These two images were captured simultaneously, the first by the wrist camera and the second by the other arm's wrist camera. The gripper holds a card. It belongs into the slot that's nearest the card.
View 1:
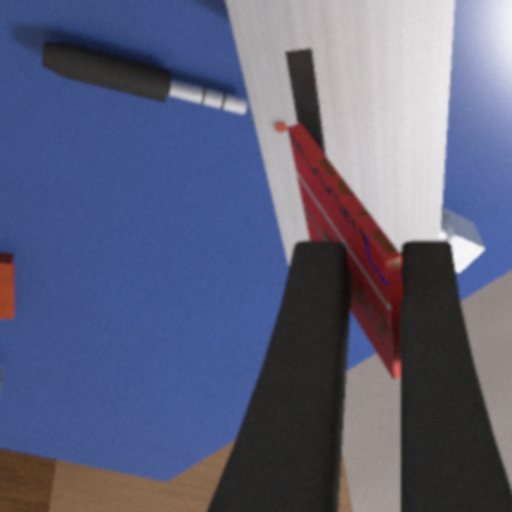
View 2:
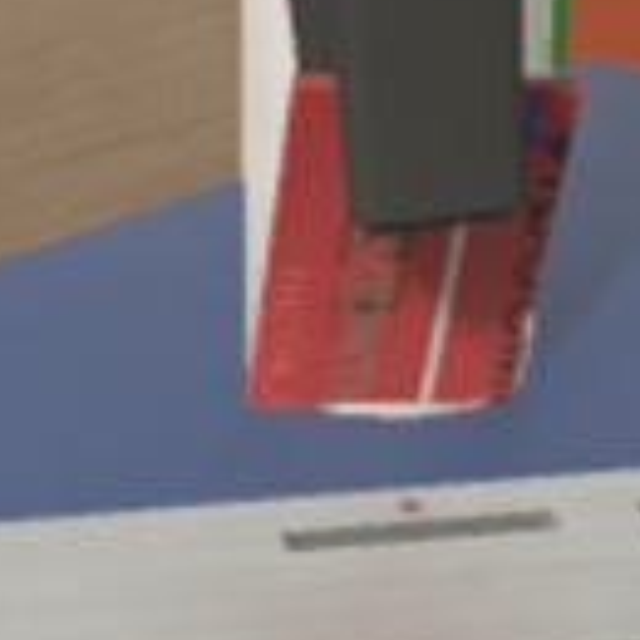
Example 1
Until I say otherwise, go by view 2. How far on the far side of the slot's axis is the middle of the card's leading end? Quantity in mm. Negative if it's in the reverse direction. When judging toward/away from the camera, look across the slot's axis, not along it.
2

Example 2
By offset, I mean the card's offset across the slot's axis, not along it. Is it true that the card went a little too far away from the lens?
Yes

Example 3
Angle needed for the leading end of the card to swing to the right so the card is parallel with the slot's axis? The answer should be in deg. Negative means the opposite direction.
7

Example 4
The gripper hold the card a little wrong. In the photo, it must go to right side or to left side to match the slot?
Right side

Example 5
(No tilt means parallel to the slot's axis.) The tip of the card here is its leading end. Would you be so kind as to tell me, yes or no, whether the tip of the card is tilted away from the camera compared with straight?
Yes

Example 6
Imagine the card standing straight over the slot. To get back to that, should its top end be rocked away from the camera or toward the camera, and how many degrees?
Away from the camera, 13 degrees.
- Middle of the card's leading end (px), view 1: (305, 189)
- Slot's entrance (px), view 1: (309, 122)
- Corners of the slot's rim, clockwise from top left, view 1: (284, 51), (311, 48), (329, 179), (307, 183)
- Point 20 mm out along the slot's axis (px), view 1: (327, 201)
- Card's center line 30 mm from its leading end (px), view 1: (390, 314)
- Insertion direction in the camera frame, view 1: [-0.23, -0.76, 0.61]
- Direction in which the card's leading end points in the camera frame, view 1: [-0.47, -0.65, 0.60]
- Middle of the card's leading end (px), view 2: (378, 398)
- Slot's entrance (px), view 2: (422, 530)
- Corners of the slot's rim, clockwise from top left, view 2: (279, 532), (551, 509), (564, 528), (288, 552)
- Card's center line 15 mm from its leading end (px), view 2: (405, 258)
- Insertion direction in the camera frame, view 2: [0.01, 0.84, 0.54]
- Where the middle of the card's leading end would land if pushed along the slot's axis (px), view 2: (374, 521)
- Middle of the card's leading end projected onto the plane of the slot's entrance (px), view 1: (296, 143)

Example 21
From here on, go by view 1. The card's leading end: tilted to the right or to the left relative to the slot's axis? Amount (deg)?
Left, 15°

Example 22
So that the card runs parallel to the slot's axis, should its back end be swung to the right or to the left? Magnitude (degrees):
Left, 15°
